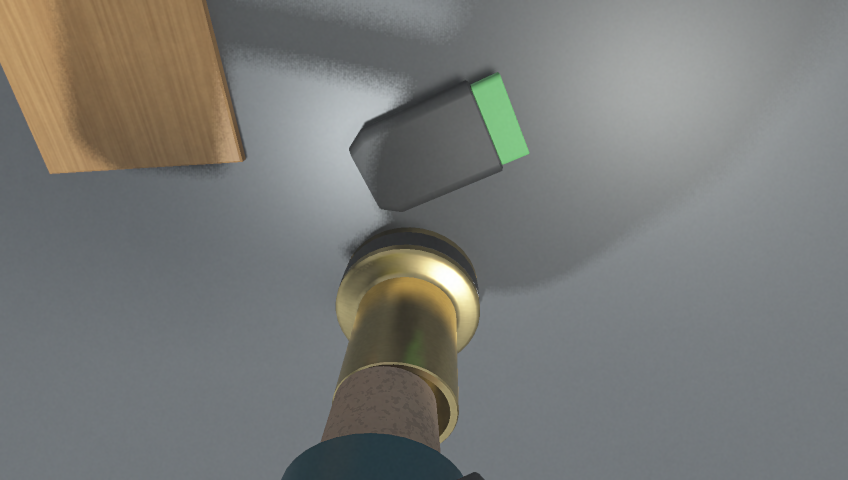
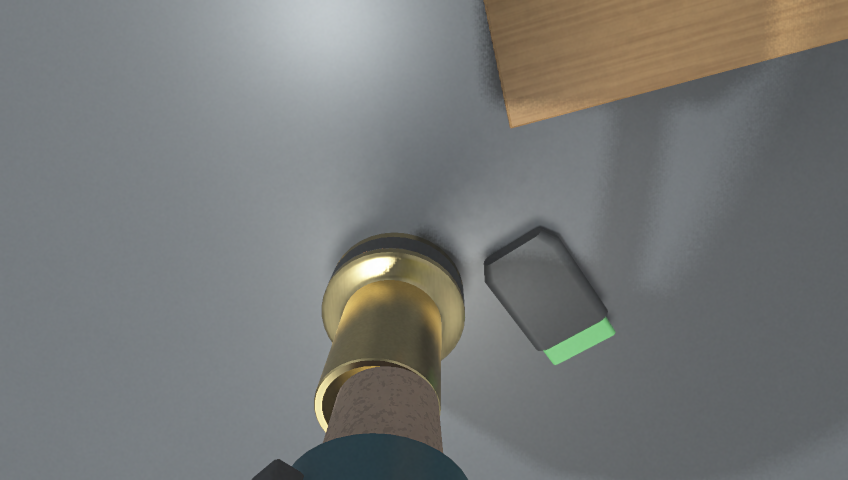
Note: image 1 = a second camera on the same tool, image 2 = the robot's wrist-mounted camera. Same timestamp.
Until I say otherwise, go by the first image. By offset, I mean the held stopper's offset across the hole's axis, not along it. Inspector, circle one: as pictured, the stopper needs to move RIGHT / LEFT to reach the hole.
Right

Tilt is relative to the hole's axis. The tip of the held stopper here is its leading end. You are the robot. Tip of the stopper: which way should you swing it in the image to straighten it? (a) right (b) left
a

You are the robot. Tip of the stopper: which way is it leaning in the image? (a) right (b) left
b

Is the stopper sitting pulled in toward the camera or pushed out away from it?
Pulled in toward the camera, 3 mm.

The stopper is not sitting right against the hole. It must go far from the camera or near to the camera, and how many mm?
Far from the camera, by 3 mm.

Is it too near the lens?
Yes

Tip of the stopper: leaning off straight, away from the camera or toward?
Away

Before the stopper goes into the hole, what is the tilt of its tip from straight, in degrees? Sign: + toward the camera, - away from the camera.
-2°

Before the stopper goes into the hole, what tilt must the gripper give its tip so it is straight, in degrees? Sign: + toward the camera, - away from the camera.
+2°
